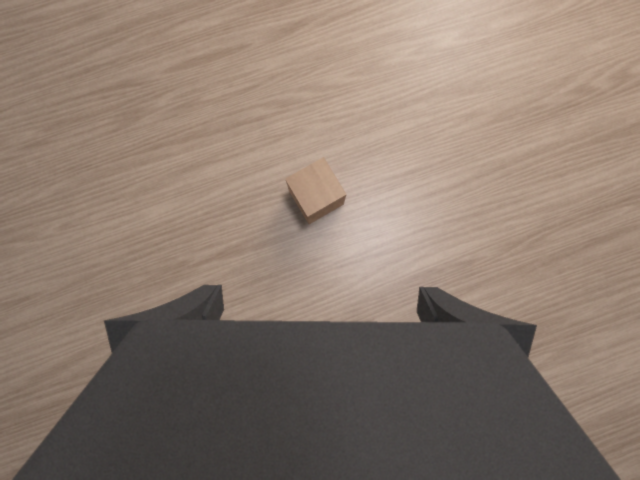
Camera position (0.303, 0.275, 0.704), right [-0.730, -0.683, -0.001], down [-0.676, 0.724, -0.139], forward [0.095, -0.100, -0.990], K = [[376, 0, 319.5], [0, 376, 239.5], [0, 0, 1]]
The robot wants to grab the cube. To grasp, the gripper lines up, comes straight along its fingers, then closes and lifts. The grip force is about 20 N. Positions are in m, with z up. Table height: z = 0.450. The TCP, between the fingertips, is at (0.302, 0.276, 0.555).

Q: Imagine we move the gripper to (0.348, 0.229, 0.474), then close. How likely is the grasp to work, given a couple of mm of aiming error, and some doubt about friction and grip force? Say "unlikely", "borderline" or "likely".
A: borderline

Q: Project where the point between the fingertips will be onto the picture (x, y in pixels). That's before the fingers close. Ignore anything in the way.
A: (317, 190)

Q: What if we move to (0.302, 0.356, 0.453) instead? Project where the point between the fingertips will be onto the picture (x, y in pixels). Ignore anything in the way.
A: (235, 387)

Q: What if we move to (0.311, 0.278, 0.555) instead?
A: (299, 286)

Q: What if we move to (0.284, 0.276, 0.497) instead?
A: (344, 318)

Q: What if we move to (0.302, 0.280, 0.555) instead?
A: (313, 305)

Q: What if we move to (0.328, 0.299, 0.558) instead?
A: (230, 294)

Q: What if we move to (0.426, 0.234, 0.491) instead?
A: (218, 102)

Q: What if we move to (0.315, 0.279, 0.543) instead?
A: (292, 279)

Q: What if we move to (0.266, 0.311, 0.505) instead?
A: (323, 396)
